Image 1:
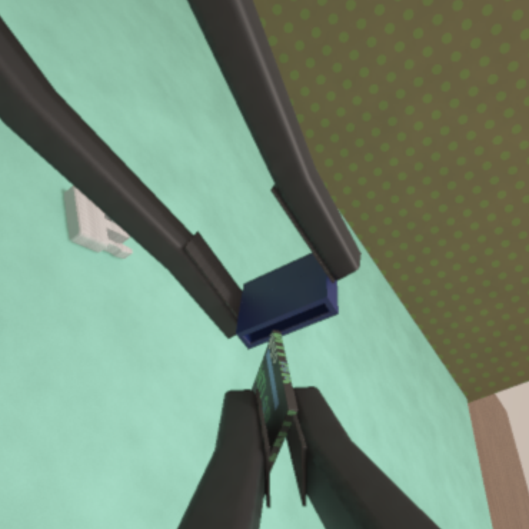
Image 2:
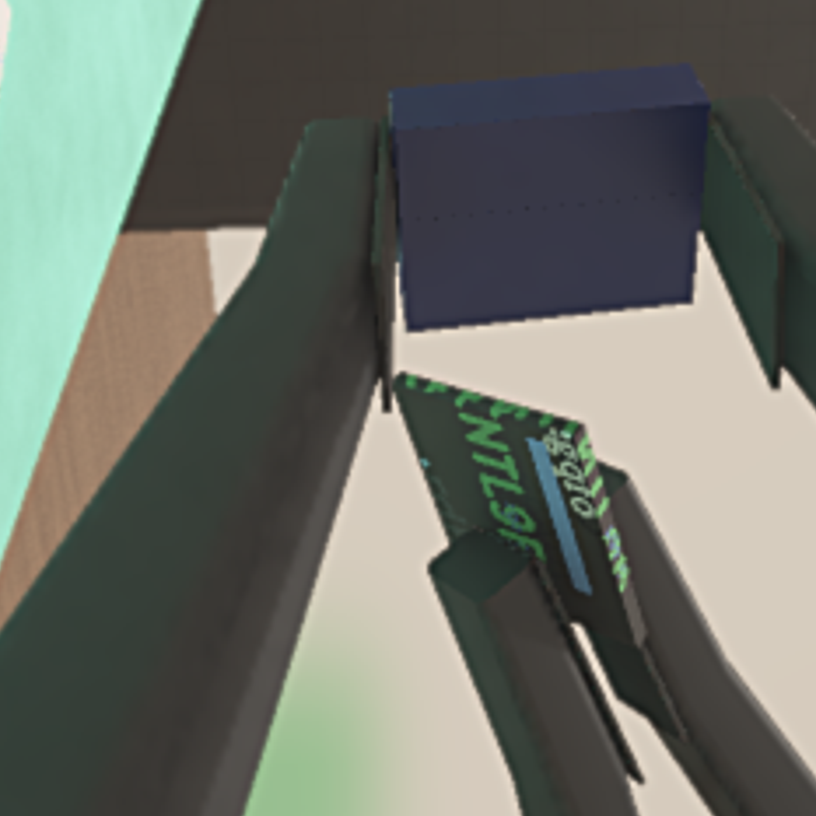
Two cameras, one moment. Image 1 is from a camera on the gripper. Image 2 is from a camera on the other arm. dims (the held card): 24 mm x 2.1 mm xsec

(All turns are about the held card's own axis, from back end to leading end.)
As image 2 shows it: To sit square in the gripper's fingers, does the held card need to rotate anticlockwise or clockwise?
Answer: Clockwise

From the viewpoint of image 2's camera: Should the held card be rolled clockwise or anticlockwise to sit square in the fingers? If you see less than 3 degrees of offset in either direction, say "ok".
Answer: Clockwise

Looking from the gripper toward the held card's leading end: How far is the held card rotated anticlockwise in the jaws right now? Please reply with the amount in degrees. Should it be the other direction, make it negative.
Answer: -18

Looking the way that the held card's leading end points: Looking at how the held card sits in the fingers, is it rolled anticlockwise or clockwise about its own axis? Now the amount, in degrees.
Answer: Clockwise, 18 degrees
